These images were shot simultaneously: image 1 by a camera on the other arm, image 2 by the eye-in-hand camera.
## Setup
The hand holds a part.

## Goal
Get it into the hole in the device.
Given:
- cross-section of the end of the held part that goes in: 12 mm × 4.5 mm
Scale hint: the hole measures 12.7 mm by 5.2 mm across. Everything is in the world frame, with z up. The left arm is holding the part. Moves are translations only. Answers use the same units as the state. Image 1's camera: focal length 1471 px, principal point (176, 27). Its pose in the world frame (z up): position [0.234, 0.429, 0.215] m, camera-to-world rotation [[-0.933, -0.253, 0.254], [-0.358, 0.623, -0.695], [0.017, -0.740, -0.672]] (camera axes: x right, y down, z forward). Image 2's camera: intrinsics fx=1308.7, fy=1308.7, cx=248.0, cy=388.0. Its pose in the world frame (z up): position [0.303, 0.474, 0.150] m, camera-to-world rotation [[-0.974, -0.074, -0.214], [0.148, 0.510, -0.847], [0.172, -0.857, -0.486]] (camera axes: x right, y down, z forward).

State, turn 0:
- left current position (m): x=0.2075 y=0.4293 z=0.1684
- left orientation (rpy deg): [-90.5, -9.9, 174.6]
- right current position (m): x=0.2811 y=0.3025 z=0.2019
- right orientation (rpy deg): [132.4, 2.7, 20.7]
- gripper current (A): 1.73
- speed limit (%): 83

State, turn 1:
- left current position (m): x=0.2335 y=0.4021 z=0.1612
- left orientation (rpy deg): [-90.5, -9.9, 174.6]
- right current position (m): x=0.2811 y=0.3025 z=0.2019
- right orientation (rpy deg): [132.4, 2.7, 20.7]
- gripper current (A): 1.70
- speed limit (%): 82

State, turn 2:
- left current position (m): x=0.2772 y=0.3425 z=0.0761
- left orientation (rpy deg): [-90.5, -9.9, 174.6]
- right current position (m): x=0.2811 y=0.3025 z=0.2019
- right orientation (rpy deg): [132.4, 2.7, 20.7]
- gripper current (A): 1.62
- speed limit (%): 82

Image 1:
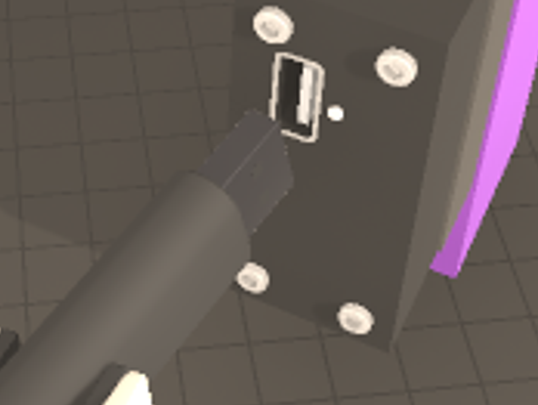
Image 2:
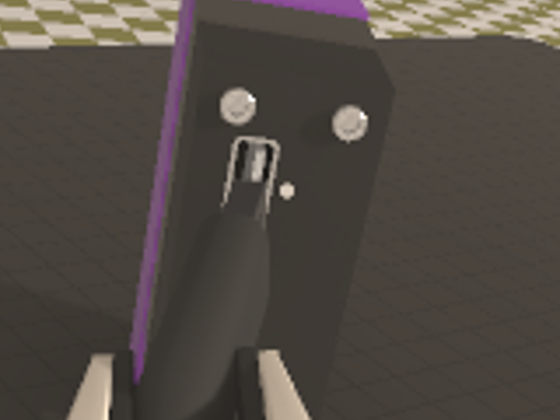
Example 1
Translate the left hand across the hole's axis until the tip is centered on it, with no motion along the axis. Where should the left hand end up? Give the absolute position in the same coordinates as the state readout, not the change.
x=0.2773 y=0.3425 z=0.0783
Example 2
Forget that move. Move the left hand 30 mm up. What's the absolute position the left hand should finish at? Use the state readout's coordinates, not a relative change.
x=0.2772 y=0.3425 z=0.1061
